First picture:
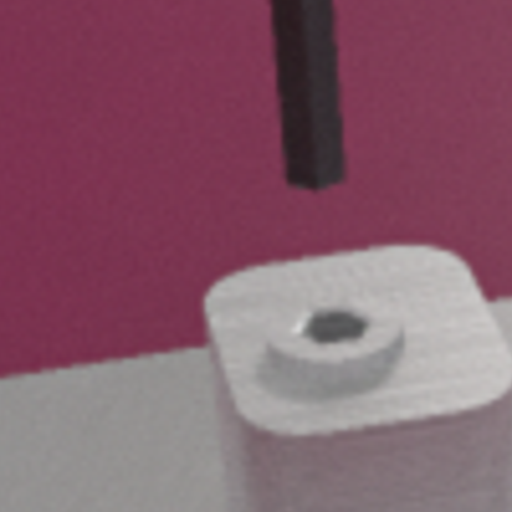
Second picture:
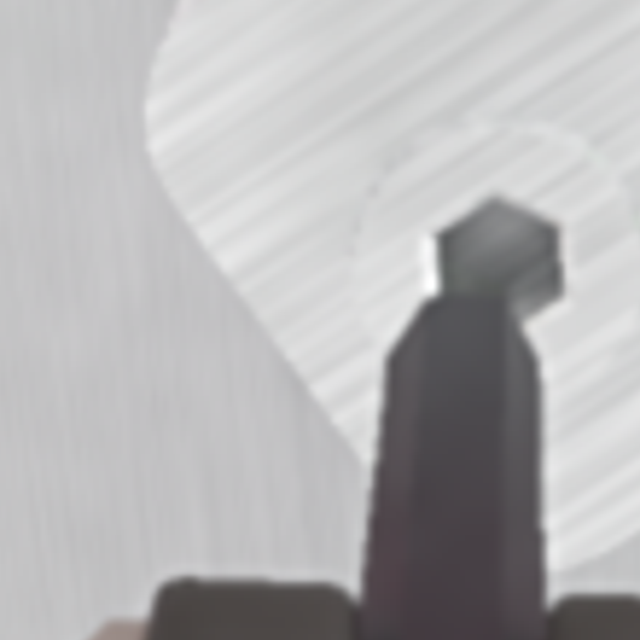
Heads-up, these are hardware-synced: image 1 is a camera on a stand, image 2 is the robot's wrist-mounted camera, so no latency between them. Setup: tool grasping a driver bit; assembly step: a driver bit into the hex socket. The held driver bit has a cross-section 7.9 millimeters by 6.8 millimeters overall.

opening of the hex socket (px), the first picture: (333, 324)
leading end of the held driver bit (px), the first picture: (315, 178)
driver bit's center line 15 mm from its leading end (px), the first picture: (305, 57)
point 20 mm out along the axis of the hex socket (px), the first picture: (322, 171)
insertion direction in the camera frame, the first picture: [0.05, 0.86, 0.50]
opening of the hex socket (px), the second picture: (498, 270)
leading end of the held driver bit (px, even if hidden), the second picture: (464, 355)
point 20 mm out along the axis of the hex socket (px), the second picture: (496, 396)
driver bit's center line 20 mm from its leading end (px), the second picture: (457, 507)
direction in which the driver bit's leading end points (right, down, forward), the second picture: [-0.01, -0.22, 0.98]
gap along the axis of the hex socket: 18 mm
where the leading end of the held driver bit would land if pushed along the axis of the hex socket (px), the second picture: (469, 244)
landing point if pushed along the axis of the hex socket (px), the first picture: (326, 315)
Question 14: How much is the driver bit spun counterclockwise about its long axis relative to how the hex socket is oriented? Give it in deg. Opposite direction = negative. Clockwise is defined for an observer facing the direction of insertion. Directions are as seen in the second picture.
23
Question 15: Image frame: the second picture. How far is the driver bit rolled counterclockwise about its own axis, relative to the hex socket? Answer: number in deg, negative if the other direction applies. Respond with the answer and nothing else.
23
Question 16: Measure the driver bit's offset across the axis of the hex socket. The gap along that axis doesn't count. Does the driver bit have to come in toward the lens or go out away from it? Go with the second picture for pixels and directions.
out
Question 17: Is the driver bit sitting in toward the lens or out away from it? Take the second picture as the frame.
in
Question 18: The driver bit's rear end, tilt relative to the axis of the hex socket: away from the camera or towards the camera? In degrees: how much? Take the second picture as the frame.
0°
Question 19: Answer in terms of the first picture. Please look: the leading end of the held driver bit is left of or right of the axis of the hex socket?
left
